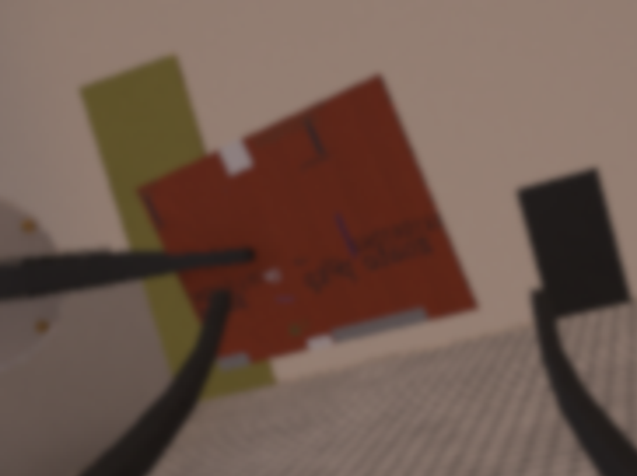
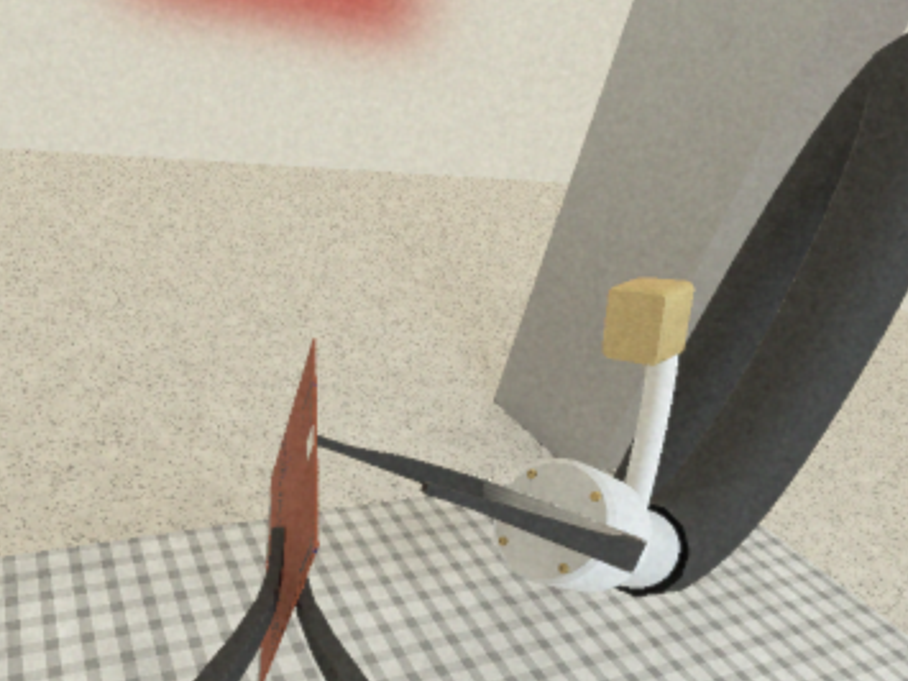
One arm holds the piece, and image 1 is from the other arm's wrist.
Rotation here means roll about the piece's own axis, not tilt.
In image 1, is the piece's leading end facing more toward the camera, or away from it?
Toward
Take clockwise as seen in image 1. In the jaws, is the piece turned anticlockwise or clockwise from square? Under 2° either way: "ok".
Anticlockwise
